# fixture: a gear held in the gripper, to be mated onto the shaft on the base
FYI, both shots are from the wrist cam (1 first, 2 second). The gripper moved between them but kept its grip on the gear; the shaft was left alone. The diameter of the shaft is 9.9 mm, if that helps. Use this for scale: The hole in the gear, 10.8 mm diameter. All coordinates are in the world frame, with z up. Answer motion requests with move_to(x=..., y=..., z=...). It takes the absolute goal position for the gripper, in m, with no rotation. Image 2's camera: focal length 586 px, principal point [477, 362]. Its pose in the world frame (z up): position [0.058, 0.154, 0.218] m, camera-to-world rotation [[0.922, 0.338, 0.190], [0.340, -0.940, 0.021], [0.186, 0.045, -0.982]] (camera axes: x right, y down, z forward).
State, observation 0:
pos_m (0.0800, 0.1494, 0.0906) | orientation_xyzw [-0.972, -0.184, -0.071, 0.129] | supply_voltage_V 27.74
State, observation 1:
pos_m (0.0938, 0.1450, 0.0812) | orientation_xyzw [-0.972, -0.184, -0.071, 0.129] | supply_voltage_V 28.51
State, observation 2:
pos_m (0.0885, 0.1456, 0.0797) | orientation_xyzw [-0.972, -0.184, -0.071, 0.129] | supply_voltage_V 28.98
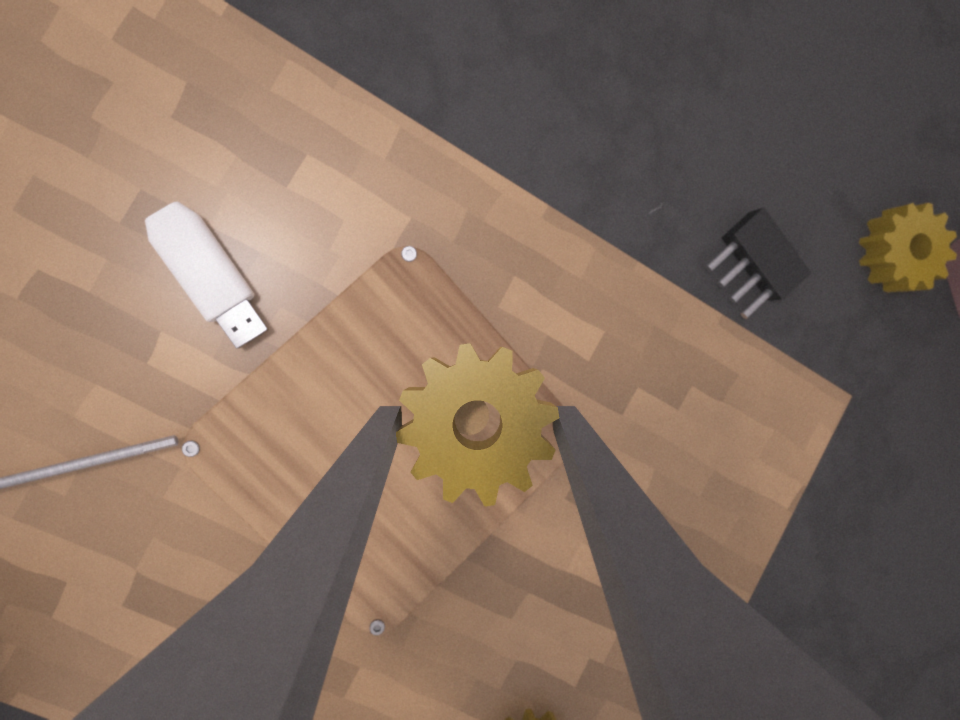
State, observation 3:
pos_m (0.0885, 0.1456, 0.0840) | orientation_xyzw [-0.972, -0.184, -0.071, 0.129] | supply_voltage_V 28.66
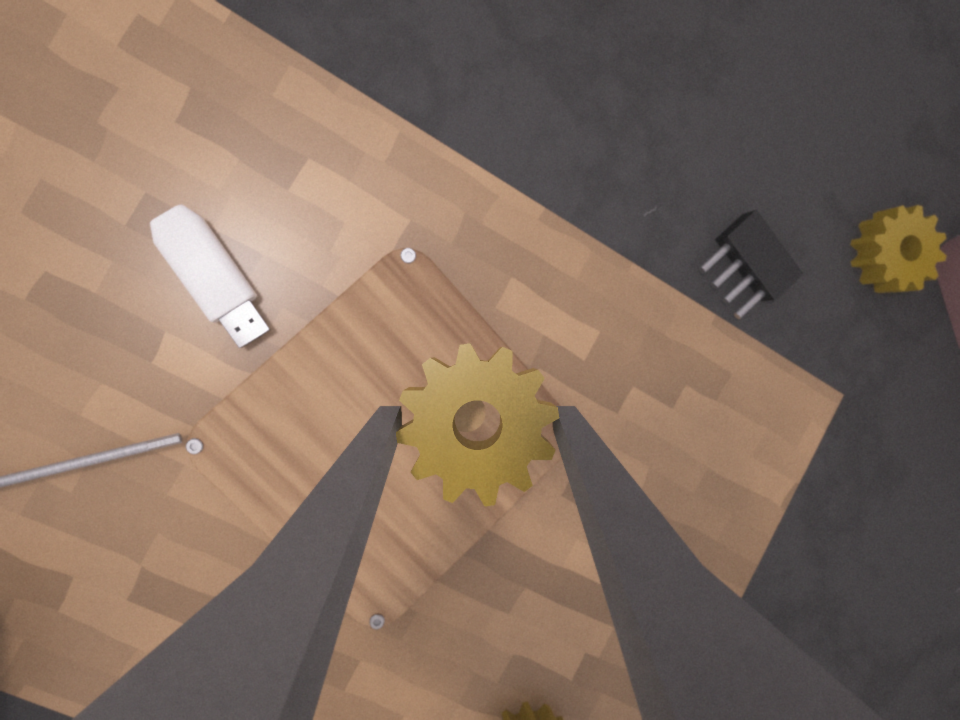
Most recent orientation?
[-0.972, -0.184, -0.071, 0.129]
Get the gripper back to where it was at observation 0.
move_to(x=0.0800, y=0.1494, z=0.0906)
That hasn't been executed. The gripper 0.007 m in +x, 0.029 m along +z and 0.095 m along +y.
move_to(x=0.0955, y=0.2406, z=0.1130)
